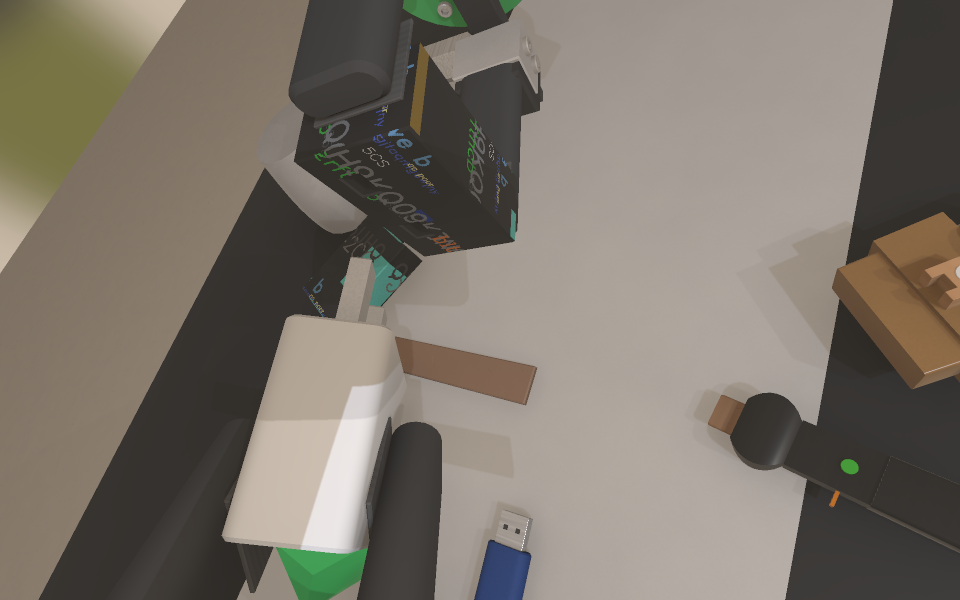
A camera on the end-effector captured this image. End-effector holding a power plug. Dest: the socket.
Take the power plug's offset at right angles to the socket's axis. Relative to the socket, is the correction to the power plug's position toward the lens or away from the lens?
Away from the lens
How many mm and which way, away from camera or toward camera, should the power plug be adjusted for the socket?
2.2 mm away from the camera.
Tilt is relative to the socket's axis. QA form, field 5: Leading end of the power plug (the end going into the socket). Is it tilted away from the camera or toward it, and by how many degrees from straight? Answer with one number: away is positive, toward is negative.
6°
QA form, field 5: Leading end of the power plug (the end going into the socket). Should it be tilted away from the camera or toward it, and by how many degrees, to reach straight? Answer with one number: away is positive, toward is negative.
-6°
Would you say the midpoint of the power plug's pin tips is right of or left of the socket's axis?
left
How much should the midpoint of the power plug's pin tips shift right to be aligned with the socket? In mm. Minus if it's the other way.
2.0
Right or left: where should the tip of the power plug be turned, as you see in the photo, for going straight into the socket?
left
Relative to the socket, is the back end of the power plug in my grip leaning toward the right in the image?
No
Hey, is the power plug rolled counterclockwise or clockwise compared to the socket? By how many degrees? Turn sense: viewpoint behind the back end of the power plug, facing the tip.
clockwise, 30 deg
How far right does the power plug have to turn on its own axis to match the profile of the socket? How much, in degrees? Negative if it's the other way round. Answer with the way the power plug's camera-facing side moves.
-30
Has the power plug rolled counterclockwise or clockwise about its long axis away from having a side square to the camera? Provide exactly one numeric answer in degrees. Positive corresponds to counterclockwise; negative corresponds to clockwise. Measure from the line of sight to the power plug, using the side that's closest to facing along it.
13
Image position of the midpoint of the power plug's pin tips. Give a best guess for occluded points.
(371, 289)
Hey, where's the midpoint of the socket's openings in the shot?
(391, 210)
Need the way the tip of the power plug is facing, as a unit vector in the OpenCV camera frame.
[0.10, -0.90, 0.43]
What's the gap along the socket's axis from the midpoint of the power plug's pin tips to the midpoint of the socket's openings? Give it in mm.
21.1 mm
